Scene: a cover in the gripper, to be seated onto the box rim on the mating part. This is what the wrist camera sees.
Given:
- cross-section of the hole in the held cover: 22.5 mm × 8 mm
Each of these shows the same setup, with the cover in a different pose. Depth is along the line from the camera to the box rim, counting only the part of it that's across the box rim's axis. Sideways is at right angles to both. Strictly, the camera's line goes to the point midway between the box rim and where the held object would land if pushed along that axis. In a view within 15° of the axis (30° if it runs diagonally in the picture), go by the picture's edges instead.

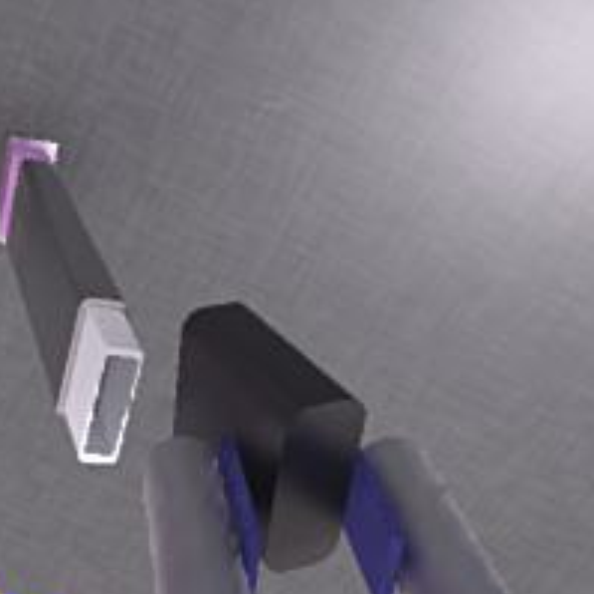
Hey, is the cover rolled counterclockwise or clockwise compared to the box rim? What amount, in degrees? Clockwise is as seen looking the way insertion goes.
12 degrees counterclockwise
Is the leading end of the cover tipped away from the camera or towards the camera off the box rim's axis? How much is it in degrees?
6 degrees towards

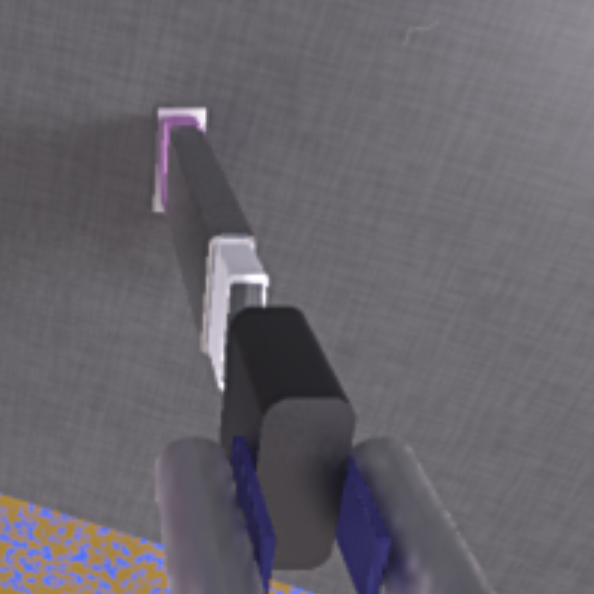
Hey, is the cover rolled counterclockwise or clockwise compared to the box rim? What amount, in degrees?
0 degrees
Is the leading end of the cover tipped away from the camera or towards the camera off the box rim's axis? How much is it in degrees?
0 degrees

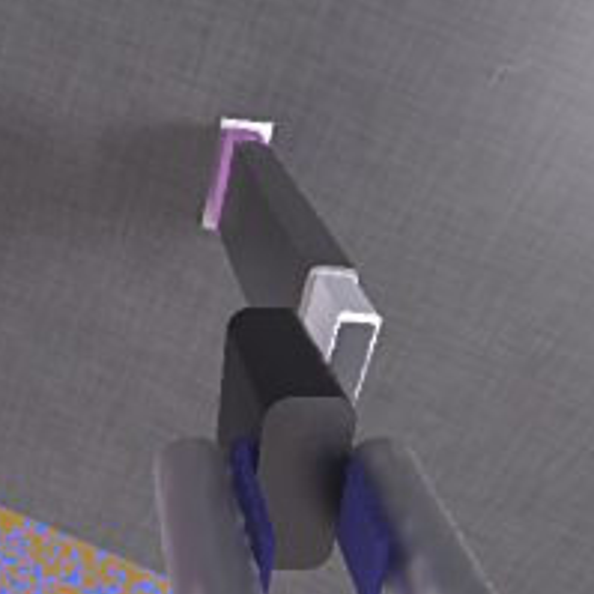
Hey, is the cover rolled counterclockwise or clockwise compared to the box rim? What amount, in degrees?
7 degrees counterclockwise
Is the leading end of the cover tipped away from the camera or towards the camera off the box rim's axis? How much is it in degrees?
0 degrees

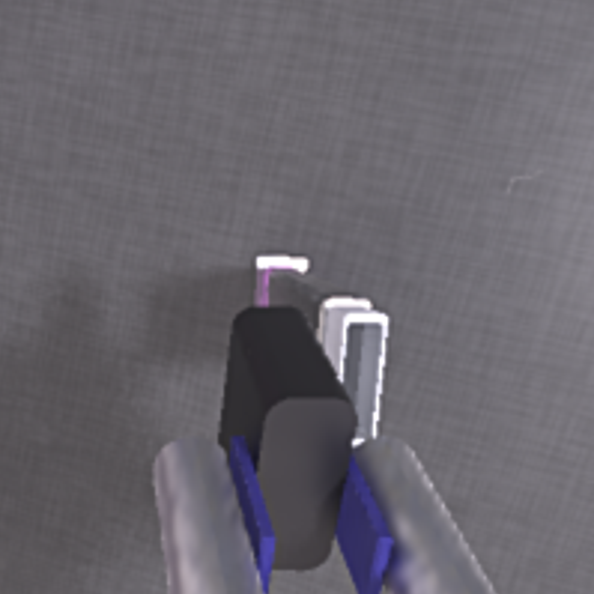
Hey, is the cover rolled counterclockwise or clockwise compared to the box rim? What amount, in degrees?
1 degree clockwise
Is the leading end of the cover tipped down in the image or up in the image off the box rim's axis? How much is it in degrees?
17 degrees up

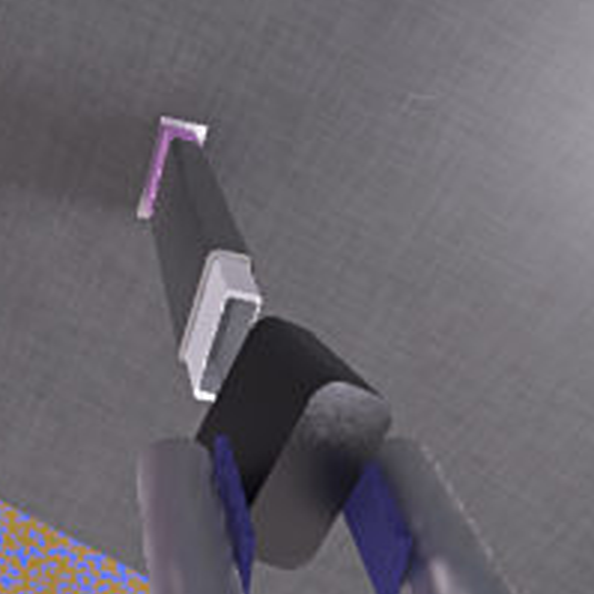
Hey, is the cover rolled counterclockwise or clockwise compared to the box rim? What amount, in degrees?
11 degrees clockwise
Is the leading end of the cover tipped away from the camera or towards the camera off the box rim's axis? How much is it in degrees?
4 degrees away

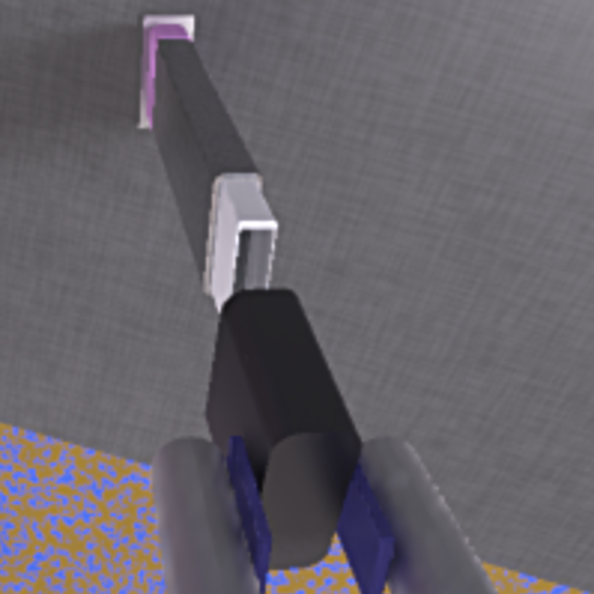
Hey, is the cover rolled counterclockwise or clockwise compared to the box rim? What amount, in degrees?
0 degrees
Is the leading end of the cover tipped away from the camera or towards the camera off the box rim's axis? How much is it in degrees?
8 degrees towards

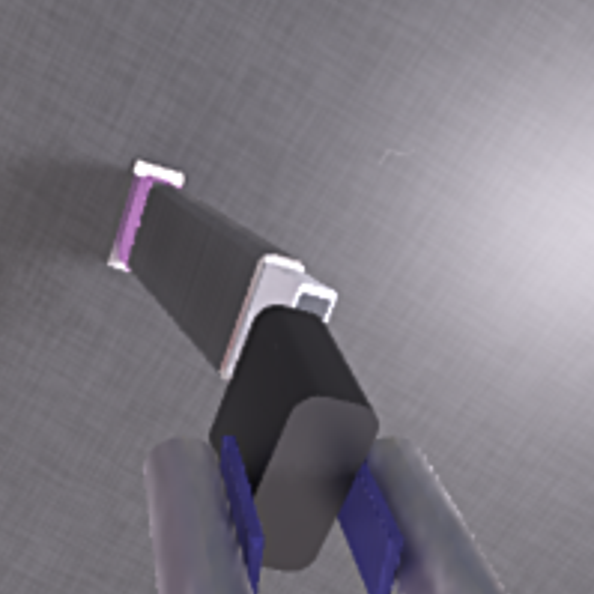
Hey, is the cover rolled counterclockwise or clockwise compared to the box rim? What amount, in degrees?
2 degrees counterclockwise
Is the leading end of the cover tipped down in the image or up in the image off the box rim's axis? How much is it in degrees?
7 degrees up

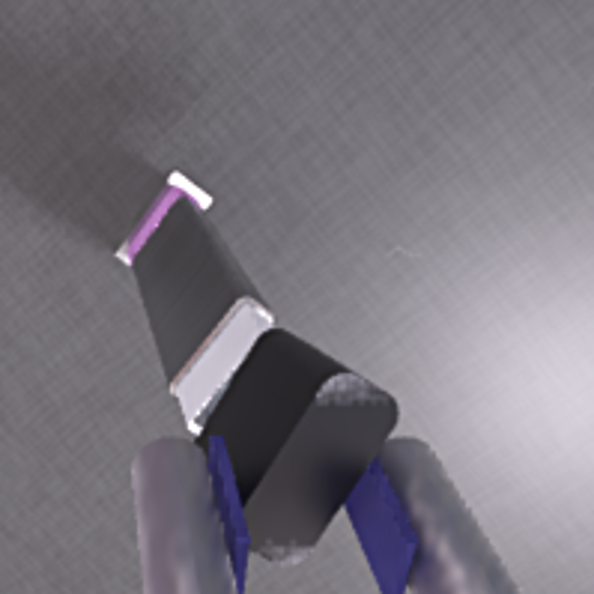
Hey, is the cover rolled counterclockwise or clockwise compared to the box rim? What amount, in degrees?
6 degrees counterclockwise
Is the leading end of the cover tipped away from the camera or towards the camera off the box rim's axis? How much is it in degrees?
6 degrees away
